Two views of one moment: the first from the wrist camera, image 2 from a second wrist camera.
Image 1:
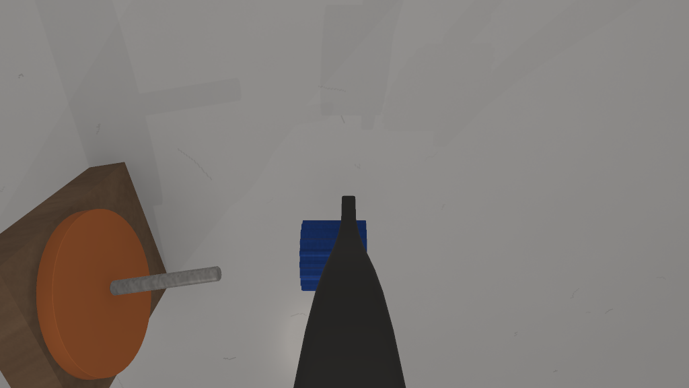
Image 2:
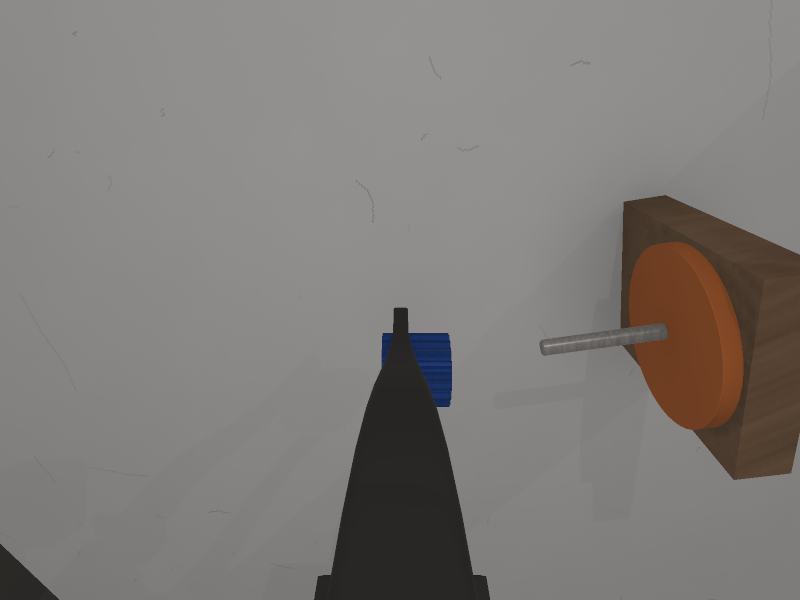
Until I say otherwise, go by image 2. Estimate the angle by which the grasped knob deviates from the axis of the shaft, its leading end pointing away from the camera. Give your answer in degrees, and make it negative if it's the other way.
+5
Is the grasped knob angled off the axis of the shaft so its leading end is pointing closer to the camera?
no
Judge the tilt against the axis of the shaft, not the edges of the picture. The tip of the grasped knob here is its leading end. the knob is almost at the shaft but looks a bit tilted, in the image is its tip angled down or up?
its tip is angled down.
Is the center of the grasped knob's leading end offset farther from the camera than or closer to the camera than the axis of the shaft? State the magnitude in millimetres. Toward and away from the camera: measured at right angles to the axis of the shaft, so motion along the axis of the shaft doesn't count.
farther, 1.0 mm
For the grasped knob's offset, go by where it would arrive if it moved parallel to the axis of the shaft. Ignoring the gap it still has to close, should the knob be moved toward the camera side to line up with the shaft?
Yes
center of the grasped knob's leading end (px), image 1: [302, 255]
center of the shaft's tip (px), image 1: [219, 273]
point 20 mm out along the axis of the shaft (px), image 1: [274, 265]
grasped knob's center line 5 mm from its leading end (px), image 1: [317, 255]
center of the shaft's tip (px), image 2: [541, 347]
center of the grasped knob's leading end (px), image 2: [448, 369]
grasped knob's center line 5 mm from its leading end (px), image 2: [433, 369]
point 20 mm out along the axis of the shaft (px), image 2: [479, 356]
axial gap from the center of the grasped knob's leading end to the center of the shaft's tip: 30.8 mm
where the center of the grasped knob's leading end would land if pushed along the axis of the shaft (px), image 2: [542, 357]
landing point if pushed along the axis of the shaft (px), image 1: [216, 267]
